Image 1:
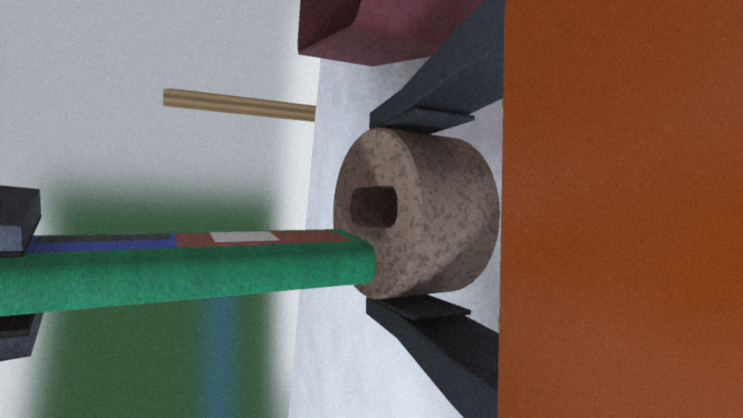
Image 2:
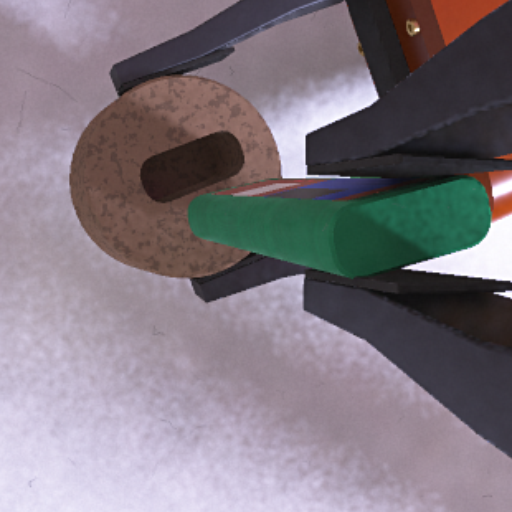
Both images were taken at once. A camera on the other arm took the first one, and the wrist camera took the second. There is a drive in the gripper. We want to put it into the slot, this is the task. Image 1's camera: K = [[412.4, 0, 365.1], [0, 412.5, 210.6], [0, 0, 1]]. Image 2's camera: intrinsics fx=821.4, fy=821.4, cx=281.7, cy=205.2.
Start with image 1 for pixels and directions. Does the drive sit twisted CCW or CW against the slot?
It sits twisted 8° CW.
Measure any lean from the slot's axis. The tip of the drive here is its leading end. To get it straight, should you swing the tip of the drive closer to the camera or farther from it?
farther
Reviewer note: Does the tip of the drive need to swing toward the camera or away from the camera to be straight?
The tip needs to swing 3° away from the camera.
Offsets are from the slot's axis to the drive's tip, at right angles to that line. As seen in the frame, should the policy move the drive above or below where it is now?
Above
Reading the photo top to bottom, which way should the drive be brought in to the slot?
Toward the top
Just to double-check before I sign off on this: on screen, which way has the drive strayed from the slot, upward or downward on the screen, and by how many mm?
Downward, 15 mm
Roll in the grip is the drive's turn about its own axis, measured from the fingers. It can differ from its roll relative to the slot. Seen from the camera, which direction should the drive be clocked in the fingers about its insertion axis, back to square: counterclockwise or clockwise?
clockwise
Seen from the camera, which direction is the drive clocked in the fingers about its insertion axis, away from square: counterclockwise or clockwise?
counterclockwise
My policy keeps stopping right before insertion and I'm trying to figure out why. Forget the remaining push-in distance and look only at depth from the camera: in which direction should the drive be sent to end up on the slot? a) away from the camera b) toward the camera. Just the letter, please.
a
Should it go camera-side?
No.
